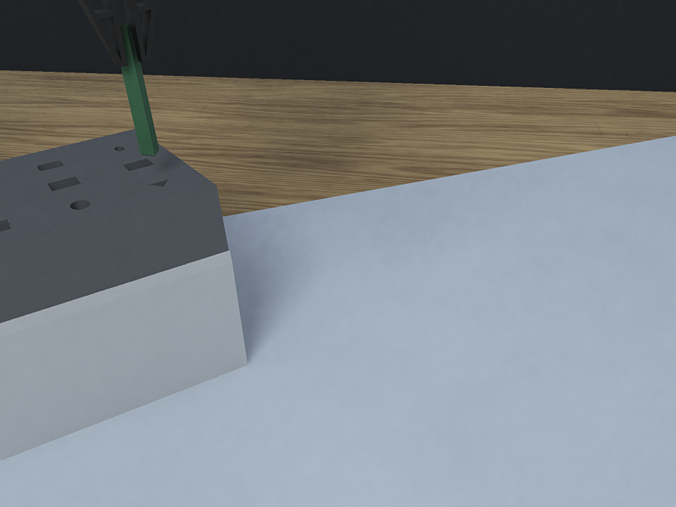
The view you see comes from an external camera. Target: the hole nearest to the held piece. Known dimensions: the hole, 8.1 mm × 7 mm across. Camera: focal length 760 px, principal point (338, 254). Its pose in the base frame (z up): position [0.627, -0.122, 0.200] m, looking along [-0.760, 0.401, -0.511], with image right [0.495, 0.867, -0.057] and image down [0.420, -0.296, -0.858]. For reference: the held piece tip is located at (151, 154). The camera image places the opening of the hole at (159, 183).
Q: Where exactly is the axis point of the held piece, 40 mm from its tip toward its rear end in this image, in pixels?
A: (128, 48)

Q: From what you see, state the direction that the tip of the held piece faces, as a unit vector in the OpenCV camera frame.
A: [0.11, 0.90, 0.43]

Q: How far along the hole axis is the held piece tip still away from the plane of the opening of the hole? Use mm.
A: 9 mm

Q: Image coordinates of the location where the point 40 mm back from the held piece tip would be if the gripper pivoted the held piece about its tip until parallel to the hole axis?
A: (128, 48)

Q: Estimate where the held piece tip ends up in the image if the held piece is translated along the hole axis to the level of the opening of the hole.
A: (157, 177)

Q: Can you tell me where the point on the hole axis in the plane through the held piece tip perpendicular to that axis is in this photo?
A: (154, 159)

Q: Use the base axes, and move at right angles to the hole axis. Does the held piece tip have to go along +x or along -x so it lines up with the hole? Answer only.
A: +x

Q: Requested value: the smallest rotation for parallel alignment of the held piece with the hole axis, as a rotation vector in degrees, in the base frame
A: [0, 0, 0]

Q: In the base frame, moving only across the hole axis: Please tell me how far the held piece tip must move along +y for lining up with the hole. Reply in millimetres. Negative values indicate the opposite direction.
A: -1

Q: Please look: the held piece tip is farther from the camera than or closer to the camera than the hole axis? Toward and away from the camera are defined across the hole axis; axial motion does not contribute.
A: farther

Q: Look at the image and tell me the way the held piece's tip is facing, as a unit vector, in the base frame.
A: [0.10, 0.00, -0.99]

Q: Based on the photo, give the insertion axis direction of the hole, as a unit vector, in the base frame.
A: [0.10, 0.00, -0.99]
